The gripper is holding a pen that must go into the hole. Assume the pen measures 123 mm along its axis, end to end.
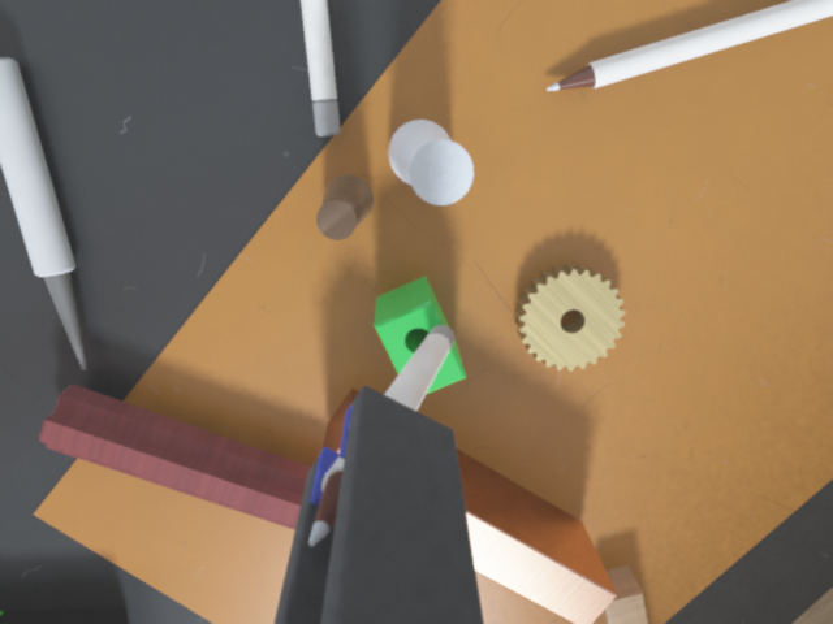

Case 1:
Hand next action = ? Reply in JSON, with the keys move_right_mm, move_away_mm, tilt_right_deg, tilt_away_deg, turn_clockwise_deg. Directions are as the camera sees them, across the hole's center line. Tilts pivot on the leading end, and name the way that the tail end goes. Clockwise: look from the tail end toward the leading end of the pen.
{"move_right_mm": -8.4, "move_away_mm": 0.3, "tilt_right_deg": 13, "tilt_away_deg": 7, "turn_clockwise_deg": 0}

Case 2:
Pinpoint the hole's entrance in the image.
(418, 341)

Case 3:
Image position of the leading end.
(442, 336)

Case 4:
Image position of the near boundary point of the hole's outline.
(416, 328)

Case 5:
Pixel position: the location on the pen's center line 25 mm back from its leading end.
(429, 357)

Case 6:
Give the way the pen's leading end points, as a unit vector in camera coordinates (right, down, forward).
[0.20, -0.22, 0.95]

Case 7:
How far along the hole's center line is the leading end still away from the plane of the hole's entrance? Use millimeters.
1.0 mm

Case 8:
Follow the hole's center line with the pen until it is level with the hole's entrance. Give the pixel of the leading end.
(442, 335)
